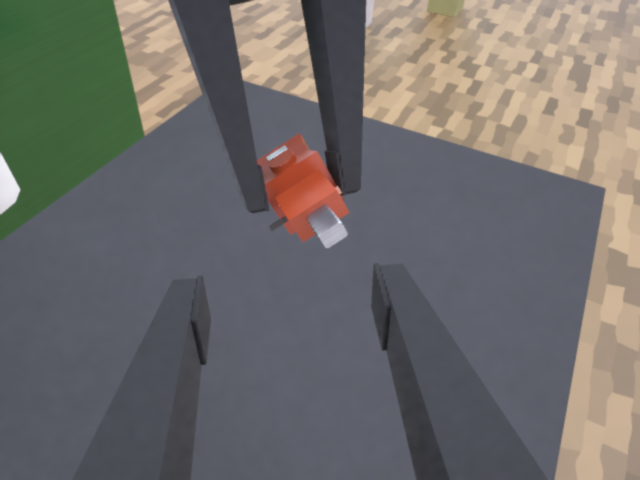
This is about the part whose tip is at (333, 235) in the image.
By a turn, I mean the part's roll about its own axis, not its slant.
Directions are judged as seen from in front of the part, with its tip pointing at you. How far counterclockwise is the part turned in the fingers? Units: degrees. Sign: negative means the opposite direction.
23.2
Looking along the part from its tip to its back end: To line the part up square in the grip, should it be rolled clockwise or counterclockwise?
Clockwise
